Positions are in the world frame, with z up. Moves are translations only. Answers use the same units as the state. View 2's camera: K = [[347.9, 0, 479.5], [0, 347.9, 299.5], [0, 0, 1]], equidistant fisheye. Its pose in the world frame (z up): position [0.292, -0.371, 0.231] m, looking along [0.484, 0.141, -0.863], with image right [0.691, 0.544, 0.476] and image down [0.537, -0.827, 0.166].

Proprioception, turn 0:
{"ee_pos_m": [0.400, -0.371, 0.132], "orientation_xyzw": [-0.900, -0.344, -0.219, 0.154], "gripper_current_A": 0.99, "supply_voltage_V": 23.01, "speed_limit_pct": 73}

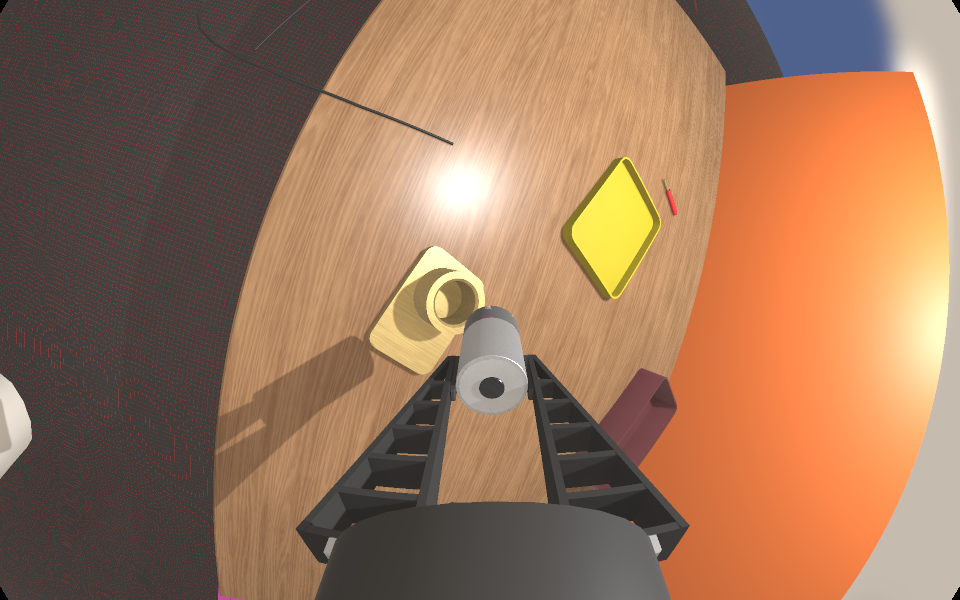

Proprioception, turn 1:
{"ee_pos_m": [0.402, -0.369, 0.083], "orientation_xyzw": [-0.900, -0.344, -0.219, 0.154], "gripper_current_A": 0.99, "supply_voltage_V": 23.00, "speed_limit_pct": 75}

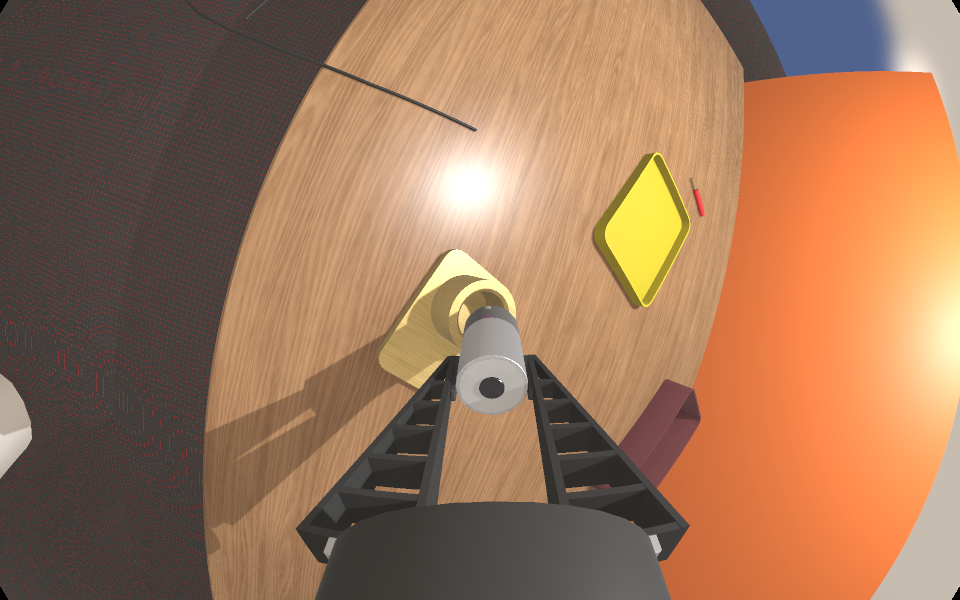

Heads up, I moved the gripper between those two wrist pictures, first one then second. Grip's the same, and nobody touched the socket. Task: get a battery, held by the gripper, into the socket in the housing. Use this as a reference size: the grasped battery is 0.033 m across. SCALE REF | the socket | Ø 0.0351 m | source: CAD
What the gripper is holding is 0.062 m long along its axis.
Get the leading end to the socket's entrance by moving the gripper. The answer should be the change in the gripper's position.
[0.001, 0.006, -0.016]

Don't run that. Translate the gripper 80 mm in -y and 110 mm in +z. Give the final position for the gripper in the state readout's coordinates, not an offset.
[0.402, -0.449, 0.193]
